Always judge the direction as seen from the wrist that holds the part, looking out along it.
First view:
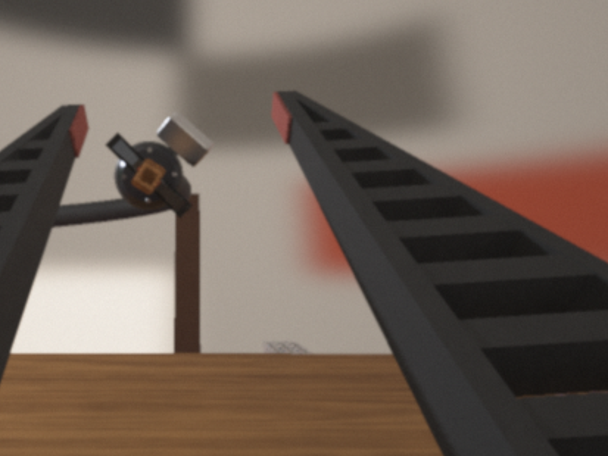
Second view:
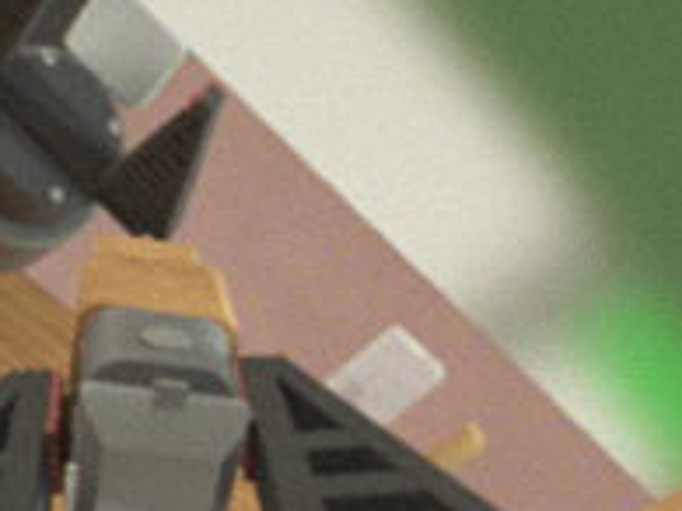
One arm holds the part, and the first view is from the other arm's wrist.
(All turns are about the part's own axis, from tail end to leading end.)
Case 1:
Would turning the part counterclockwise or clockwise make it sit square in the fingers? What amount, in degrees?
12 degrees counterclockwise
